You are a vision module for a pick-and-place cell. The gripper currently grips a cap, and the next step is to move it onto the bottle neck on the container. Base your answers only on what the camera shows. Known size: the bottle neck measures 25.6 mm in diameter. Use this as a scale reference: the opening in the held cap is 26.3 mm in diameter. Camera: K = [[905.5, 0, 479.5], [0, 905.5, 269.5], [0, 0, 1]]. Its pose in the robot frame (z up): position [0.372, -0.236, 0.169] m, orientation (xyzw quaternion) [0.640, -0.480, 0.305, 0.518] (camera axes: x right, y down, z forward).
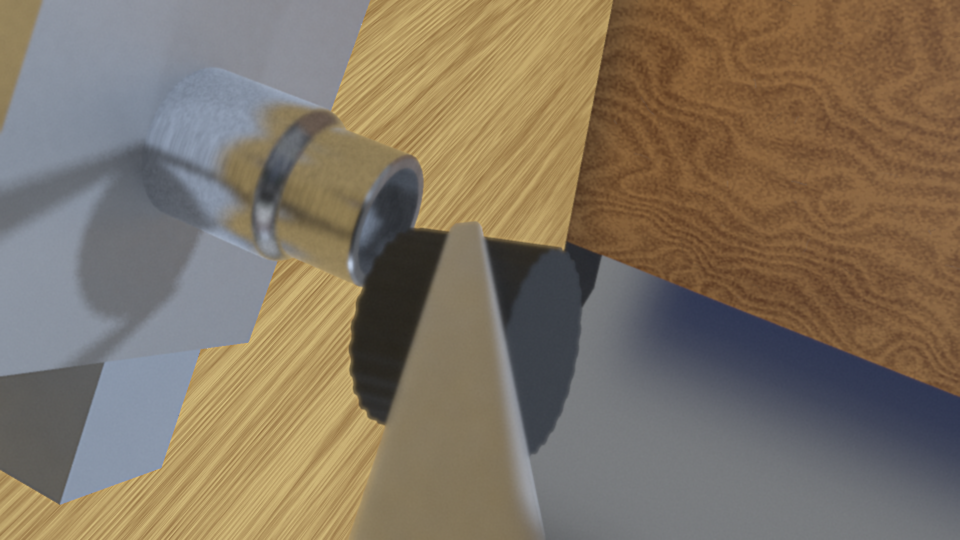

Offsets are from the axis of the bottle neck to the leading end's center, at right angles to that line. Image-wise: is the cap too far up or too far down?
Too far down
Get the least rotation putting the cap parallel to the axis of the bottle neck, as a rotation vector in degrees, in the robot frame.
[8, -13, 0]
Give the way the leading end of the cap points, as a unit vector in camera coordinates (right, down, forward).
[-0.89, -0.14, 0.43]
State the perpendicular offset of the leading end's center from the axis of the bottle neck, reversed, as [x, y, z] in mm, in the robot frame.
[12.8, -16.0, 0.0]
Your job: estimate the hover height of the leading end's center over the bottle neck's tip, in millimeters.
15.5 mm
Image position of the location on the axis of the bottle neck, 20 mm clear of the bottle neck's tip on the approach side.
(487, 263)
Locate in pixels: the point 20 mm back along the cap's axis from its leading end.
(519, 348)
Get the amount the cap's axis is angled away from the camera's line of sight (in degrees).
60.7°
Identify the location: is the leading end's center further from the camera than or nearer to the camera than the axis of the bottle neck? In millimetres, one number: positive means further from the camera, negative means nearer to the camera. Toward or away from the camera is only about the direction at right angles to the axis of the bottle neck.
-13.9
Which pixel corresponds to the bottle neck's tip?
(389, 222)
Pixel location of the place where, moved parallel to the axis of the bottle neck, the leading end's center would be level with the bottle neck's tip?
(324, 289)
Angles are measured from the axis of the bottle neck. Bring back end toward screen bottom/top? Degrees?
Toward screen bottom, 11.9°
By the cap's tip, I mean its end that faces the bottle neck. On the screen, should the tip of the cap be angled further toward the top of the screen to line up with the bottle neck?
Yes
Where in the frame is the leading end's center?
(406, 326)
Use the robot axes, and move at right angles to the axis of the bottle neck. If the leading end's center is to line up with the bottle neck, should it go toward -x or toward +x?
+x
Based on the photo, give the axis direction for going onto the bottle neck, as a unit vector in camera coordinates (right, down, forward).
[-0.89, -0.37, 0.28]
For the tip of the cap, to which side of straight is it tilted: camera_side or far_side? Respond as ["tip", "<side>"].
["tip", "far_side"]
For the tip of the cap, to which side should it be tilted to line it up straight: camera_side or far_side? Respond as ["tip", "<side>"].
["tip", "camera_side"]
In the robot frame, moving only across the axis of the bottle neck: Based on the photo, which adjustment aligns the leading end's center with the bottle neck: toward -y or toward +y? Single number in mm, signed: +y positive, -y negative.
-16.0
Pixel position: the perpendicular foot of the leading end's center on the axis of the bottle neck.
(465, 253)
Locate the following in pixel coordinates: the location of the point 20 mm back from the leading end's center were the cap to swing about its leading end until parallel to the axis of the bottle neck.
(517, 376)
